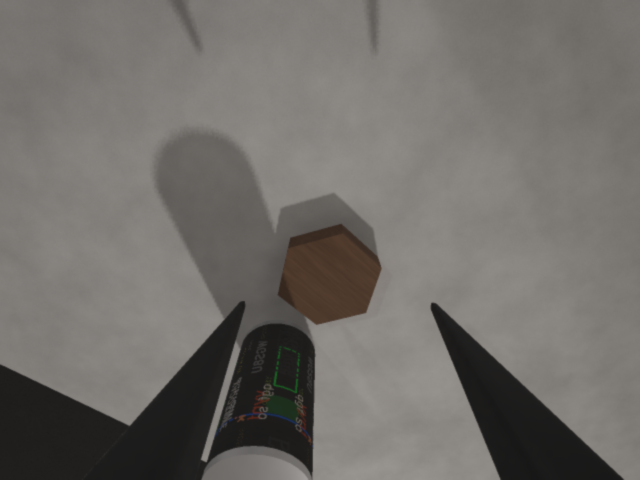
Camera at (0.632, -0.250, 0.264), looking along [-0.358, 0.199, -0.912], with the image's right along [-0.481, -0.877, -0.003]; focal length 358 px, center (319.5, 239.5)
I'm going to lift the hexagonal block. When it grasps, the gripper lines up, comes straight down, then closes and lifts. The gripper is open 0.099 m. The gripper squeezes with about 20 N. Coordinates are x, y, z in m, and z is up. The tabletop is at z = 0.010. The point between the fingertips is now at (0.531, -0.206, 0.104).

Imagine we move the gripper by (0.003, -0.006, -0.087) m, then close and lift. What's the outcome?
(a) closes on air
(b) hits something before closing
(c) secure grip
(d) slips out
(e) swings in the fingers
d
